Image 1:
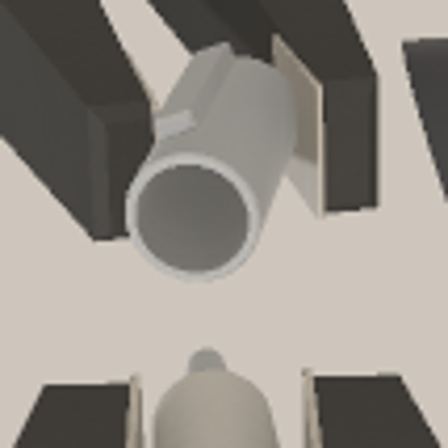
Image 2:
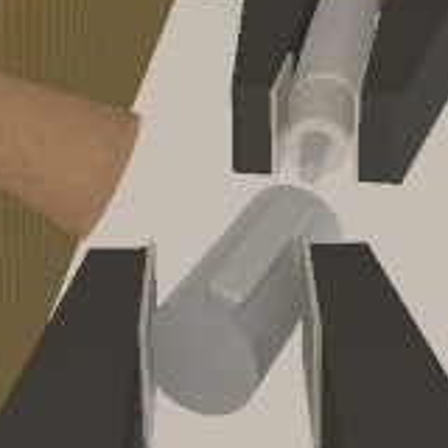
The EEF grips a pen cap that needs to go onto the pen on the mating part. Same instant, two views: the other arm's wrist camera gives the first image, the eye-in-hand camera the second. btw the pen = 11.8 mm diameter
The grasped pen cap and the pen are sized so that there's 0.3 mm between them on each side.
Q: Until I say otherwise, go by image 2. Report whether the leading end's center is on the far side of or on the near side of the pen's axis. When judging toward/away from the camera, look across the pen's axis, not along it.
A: near side
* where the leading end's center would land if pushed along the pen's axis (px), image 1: (204, 332)
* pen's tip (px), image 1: (206, 365)
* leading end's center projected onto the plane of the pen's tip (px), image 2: (310, 154)
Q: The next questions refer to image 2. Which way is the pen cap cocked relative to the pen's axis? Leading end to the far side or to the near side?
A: near side
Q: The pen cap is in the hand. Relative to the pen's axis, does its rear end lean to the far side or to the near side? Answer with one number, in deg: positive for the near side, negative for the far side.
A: -3
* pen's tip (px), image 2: (310, 174)
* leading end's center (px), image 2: (293, 232)
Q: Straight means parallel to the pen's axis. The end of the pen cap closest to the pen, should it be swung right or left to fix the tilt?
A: It should be swung left.
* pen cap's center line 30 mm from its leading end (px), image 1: (238, 121)
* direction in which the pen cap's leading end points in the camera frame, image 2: [0.39, -0.29, 0.88]
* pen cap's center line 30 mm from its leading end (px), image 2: (207, 347)
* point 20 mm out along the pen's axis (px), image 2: (297, 233)
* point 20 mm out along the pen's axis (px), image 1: (196, 274)
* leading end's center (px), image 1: (191, 219)
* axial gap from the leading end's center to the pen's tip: 26.3 mm
